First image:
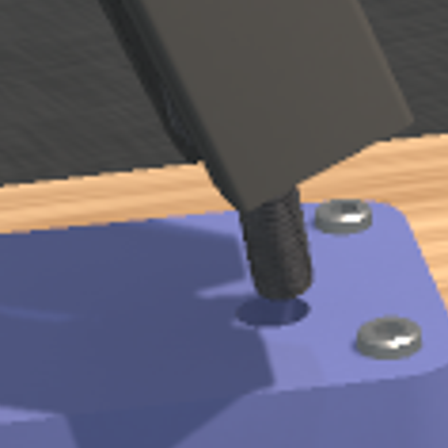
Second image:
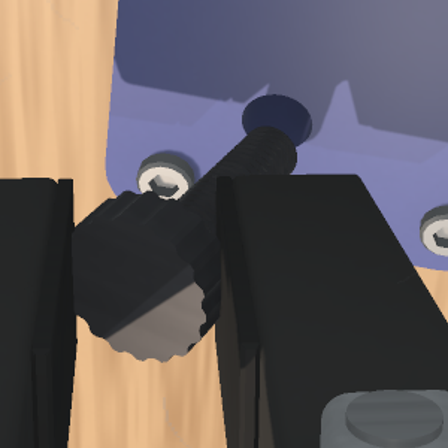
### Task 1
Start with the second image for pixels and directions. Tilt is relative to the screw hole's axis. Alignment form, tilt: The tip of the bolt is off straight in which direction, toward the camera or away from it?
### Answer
The tip is off straight by 8° away from the camera.

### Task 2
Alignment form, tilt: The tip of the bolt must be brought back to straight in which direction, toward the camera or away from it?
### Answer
The tip must be brought back 8° toward the camera.

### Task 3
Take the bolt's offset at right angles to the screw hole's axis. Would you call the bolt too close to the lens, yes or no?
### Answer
No

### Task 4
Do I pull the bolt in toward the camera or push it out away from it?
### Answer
Pull it in toward the camera, 1 mm.

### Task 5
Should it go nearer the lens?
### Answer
Yes

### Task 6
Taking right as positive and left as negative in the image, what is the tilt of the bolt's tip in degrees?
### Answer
20°
